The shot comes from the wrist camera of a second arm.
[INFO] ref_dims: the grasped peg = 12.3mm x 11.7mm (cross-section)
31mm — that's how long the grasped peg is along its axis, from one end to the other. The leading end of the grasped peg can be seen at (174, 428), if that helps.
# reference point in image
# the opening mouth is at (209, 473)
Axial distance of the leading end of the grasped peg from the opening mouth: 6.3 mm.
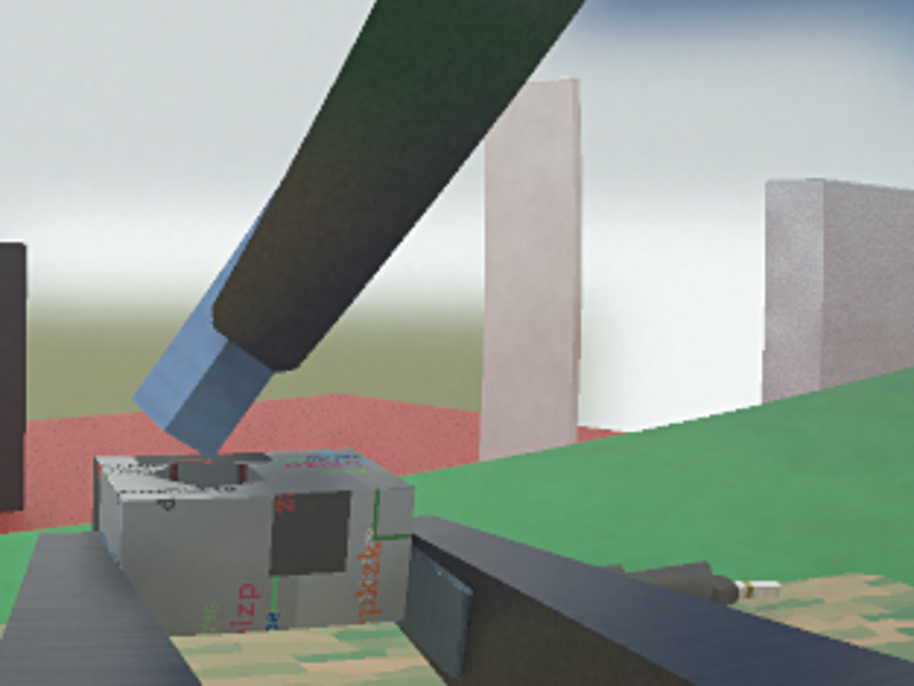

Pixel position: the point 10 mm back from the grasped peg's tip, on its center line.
(222, 360)

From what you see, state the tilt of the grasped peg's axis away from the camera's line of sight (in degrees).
80.5

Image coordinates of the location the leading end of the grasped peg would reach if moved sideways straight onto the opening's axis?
(211, 424)

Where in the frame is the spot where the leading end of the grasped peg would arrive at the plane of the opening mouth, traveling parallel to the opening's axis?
(173, 478)

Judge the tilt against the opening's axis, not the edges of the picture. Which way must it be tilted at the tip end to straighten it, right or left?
right

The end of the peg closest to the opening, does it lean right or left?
It leans left.

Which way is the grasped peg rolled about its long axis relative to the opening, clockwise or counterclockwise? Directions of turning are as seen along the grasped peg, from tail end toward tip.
Clockwise

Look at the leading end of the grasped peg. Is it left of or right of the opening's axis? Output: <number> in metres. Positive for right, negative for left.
-0.004

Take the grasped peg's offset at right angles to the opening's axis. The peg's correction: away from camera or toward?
Away from the camera.

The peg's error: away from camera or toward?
Toward the camera.
